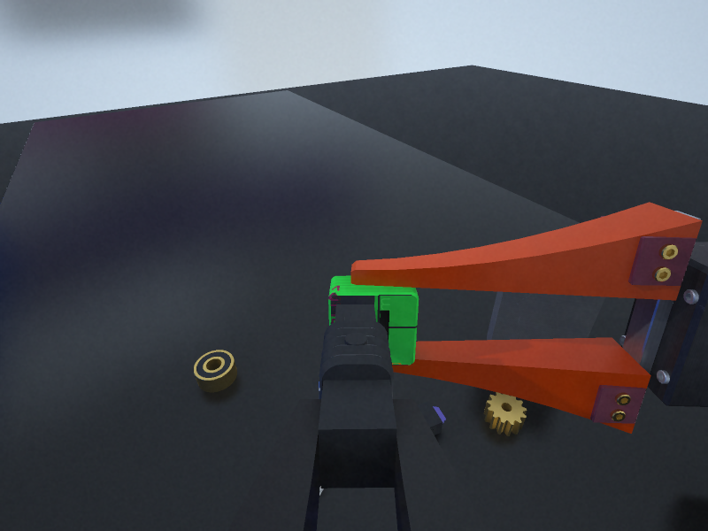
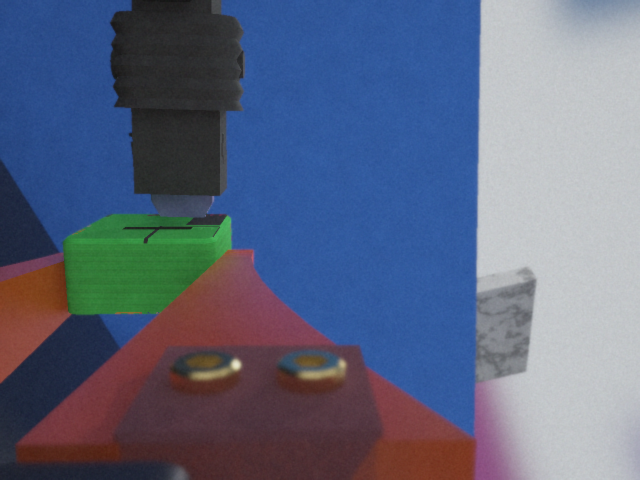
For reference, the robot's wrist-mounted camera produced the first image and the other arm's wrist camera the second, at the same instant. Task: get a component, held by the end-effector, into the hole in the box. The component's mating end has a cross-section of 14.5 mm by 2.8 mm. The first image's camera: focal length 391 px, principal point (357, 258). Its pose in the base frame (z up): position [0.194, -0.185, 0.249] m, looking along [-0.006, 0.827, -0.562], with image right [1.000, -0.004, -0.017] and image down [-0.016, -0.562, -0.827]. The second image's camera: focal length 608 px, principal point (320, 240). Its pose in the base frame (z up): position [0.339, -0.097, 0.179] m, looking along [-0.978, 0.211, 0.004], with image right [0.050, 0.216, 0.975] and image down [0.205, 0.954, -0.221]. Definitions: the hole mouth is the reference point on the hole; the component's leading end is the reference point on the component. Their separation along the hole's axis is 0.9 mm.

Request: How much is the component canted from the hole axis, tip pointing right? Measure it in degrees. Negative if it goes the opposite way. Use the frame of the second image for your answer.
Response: -1
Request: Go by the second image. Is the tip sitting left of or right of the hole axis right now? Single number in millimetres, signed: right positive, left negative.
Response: +5.8
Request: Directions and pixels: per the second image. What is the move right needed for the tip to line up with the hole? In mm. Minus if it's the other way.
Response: -5.8
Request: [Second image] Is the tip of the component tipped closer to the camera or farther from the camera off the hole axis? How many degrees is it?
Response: 1° farther
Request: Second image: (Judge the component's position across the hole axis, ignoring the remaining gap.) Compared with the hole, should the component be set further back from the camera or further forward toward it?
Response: Further forward
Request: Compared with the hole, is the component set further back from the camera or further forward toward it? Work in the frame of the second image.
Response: Further back
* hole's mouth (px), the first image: (384, 328)
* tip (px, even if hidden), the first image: (355, 320)
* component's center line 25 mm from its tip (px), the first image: (355, 360)
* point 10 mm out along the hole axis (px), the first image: (386, 343)
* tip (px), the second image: (183, 216)
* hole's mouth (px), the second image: (157, 228)
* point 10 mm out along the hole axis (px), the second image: (155, 183)
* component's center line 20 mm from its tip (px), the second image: (181, 132)
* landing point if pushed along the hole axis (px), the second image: (183, 219)
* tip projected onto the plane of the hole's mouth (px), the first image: (355, 319)
